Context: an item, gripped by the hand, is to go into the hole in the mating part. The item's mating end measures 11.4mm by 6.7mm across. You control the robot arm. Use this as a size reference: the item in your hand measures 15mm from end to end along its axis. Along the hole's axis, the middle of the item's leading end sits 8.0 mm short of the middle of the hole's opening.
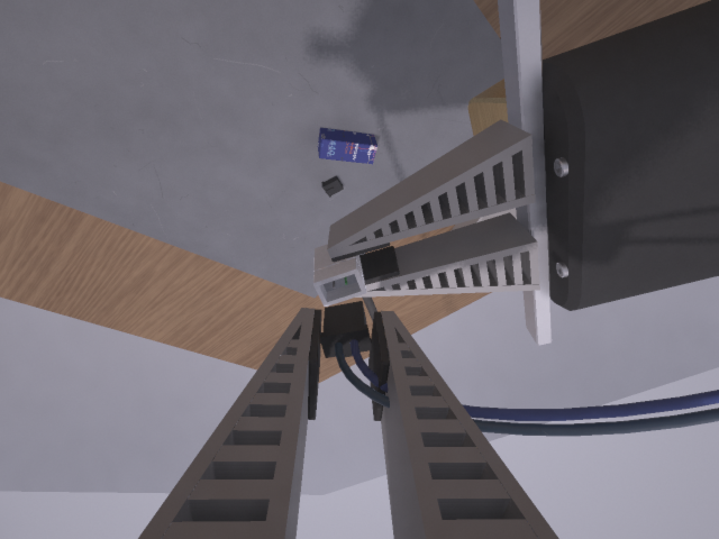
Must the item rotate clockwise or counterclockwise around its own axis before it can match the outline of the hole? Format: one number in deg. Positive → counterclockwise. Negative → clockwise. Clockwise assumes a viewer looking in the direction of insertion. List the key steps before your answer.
Across its leading end, its midline runs from (327, 315) to (364, 309)
Matched to the hole, that would run from (328, 318) to (363, 307)
So it's rolled about 8° clockwise
Final answer: 8
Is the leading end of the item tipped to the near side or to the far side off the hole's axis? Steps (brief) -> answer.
If it were straight, the item would be seen about 38° from end-on
It's seen about 34° from end-on
Its back end leans 38 - 34 = 4° to the near side, so its leading end points to the far side
Final answer: Far side
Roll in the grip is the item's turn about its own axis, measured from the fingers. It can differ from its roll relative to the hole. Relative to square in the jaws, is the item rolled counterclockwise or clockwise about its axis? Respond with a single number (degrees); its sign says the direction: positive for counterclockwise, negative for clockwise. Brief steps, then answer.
Across its leading end, its midline runs from (327, 315) to (364, 309)
Square in the fingers, that would run from (326, 311) to (364, 313)
So it's rolled about 15° counterclockwise
Final answer: 15
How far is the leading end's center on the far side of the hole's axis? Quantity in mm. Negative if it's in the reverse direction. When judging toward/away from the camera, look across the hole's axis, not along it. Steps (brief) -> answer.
Leading end at (345, 312), hole at (340, 288)
Gap along the axis ≈ 8.0 mm
Pushed straight in, it lands at (344, 297)
Its miss has a component of 9.1 px to the far side
Scale that way ≈ 2.57 px/mm
Offset = 9.1 / 2.57 = 3.5 mm
Final answer: 3.5
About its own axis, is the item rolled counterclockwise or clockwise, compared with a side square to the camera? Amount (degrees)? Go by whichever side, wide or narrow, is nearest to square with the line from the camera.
Counterclockwise, 11°
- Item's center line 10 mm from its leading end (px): (346, 333)
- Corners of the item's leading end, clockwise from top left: (324, 306), (362, 300), (366, 318), (329, 324)
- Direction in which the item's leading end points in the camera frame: [-0.05, -0.45, 0.89]
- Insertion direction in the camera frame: [-0.10, -0.52, 0.85]
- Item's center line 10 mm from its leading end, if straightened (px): (347, 335)
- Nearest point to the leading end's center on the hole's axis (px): (341, 303)
